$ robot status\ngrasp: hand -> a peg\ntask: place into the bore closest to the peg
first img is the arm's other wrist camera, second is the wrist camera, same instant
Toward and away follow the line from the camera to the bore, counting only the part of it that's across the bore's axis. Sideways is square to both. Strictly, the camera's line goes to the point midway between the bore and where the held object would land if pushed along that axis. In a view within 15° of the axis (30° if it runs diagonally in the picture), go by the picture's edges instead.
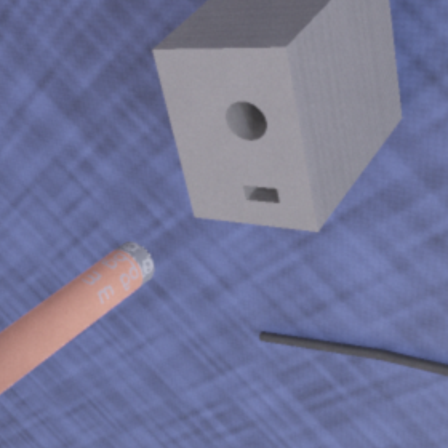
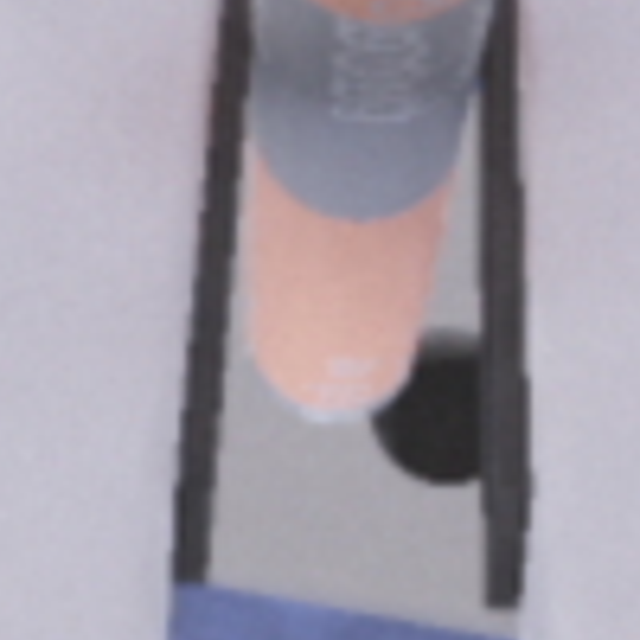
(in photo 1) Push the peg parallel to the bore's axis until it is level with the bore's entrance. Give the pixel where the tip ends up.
(253, 132)
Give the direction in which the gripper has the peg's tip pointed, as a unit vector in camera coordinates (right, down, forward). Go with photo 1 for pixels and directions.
[0.72, -0.48, 0.51]
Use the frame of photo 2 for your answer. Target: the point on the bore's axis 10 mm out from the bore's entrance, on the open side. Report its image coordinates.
(435, 389)
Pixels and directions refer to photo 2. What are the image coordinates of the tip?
(329, 341)
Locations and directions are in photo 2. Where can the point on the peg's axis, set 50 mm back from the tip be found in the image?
(369, 10)
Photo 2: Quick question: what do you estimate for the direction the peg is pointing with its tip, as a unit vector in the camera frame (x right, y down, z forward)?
[0.04, 0.38, 0.92]
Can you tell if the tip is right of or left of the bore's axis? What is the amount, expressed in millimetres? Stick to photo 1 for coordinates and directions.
right, 2 mm
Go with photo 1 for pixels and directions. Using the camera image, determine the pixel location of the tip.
(140, 258)
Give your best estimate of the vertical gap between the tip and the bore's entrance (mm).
42 mm
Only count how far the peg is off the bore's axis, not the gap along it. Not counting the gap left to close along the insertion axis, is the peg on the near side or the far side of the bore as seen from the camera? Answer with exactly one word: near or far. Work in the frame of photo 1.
far
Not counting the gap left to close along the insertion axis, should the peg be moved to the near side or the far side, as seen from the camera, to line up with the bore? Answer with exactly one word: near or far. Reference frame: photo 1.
near
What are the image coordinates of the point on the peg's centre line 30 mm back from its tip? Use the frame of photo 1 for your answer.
(12, 353)
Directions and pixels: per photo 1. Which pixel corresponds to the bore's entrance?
(246, 121)
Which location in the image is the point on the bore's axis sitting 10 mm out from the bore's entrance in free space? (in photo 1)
(221, 148)
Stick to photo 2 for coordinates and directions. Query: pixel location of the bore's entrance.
(447, 406)
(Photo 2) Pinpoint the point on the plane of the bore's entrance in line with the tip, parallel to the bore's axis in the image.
(400, 419)
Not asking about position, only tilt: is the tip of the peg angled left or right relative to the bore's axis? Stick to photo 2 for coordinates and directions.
left
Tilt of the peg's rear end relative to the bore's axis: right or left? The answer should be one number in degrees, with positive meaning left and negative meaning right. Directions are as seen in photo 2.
-7
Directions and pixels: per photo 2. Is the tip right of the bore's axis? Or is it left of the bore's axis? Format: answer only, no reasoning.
left
